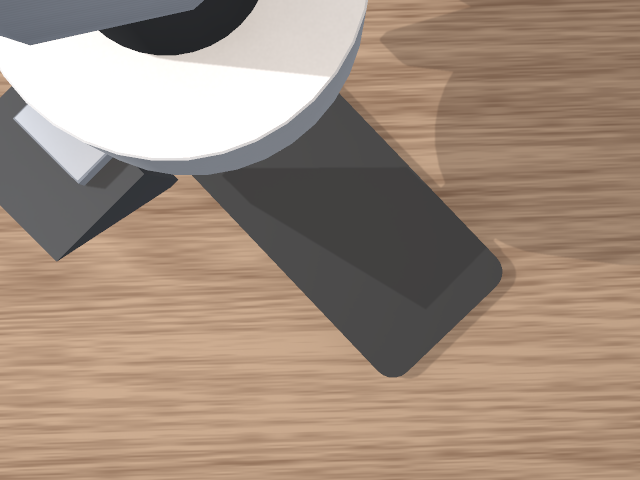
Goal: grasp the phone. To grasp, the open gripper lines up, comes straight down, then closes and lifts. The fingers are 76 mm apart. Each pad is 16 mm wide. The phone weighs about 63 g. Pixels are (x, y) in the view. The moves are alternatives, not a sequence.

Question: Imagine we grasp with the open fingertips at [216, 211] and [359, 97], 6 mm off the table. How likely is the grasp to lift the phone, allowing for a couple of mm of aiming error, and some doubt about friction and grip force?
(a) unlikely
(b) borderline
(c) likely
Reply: b

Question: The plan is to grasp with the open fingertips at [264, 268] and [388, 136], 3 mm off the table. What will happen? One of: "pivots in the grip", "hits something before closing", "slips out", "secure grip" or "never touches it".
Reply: secure grip

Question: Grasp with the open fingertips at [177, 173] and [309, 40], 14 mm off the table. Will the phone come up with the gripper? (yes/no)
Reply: no

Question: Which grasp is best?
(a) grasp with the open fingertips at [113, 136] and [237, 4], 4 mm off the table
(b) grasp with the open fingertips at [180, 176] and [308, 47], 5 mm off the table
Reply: (b)

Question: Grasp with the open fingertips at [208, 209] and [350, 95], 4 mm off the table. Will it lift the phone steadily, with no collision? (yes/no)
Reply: yes

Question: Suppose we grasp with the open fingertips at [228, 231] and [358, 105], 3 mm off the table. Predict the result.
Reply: It's held firmly, and lifts cleanly.

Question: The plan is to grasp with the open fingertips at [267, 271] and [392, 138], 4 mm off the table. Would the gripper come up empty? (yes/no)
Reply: no
